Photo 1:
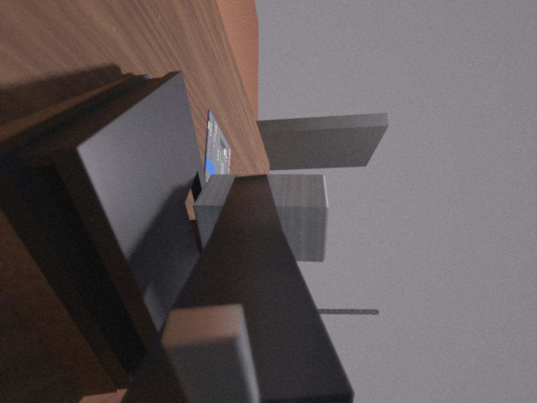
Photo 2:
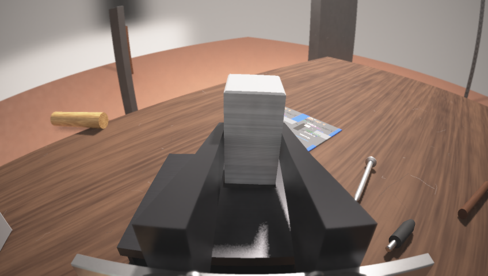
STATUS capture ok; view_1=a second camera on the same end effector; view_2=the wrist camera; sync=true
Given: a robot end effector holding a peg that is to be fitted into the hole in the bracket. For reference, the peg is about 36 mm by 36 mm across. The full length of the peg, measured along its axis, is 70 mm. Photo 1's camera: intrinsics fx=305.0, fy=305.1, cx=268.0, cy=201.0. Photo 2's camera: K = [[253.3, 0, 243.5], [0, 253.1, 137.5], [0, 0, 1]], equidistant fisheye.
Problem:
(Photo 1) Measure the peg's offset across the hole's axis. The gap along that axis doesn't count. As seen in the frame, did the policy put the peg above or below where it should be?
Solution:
Below

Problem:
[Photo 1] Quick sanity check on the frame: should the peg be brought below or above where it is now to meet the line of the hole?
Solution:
Above

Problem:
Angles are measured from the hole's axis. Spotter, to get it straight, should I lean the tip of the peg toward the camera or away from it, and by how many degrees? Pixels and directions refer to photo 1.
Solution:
Toward the camera, 5°

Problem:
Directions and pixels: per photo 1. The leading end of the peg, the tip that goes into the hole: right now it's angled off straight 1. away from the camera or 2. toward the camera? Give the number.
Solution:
1

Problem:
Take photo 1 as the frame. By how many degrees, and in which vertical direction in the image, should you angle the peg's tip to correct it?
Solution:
6° down
